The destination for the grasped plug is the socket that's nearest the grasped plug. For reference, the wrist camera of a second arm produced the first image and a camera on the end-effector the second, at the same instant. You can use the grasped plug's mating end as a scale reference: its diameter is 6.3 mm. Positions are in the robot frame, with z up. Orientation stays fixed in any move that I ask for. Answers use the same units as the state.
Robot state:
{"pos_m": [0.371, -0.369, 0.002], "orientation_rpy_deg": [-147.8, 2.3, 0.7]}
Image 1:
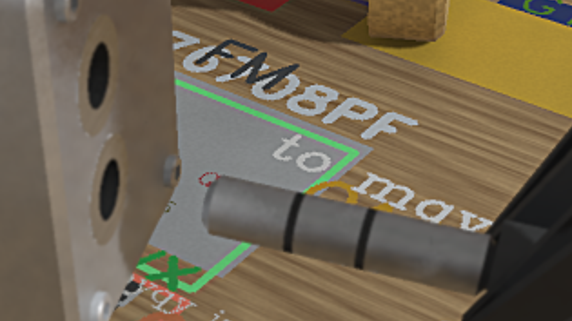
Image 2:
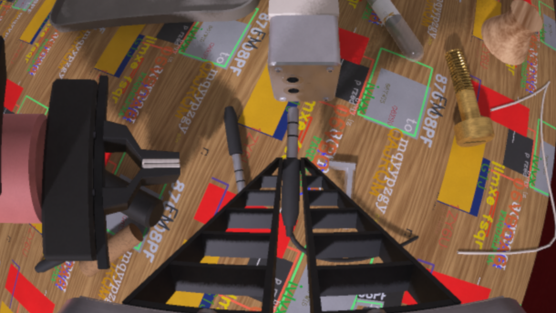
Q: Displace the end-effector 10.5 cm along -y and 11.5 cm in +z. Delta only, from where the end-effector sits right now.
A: [0.000, -0.105, 0.115]
